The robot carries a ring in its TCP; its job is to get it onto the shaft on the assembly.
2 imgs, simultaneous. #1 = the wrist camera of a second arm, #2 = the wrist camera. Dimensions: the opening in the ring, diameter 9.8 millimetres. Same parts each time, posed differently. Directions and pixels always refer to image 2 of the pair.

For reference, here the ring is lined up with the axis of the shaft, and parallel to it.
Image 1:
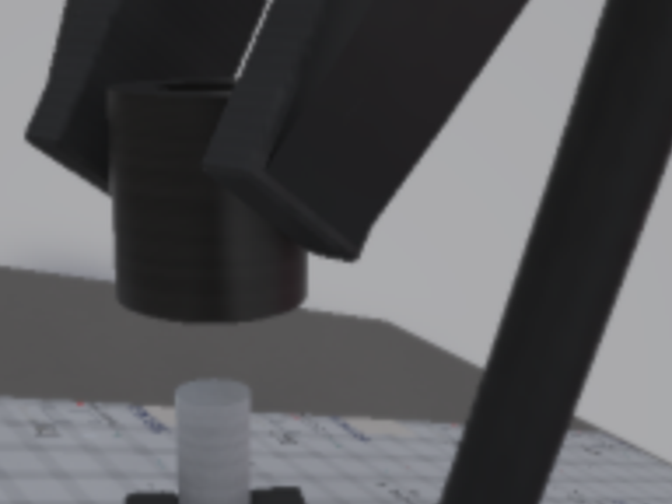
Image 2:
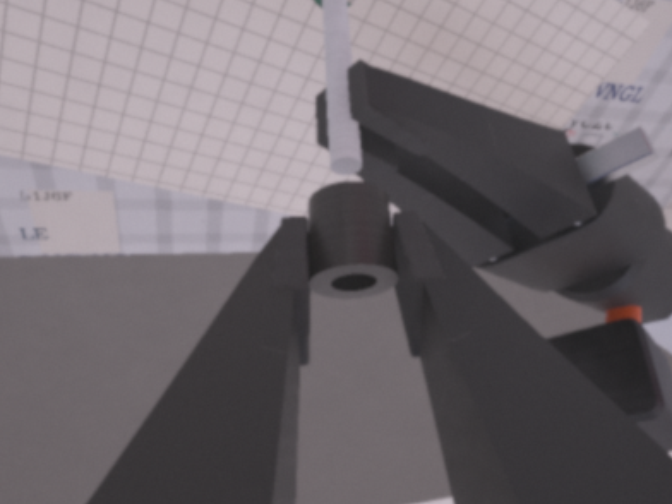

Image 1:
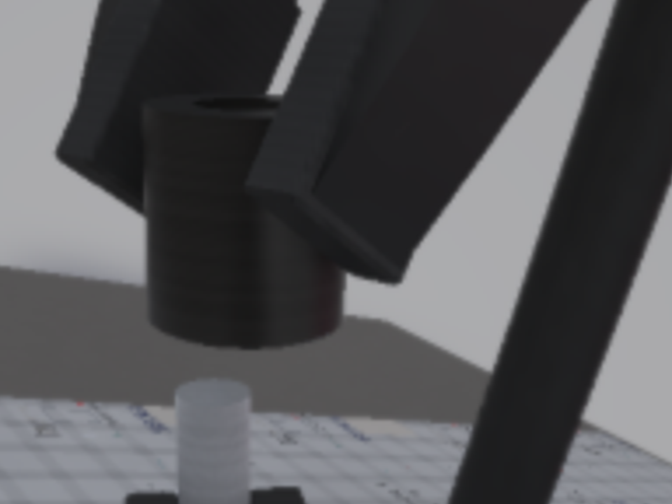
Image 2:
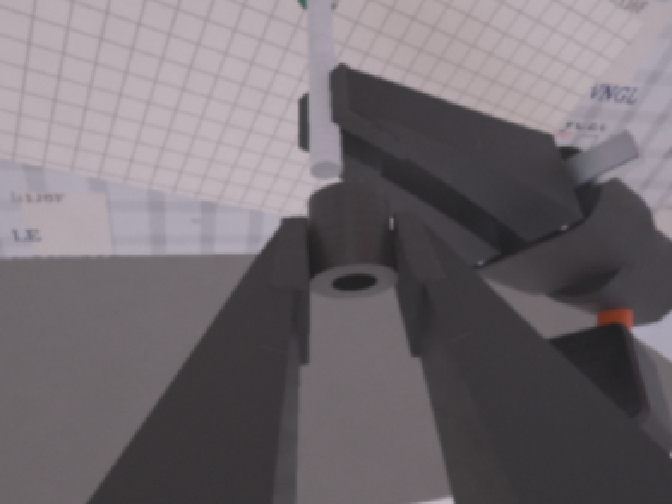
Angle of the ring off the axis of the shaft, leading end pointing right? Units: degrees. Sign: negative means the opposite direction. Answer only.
-1

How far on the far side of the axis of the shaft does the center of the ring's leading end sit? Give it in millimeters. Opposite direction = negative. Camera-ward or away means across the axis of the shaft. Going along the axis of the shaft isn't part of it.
0

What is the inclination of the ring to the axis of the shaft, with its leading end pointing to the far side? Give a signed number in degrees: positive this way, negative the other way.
0

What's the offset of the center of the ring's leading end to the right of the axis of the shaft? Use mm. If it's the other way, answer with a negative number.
5
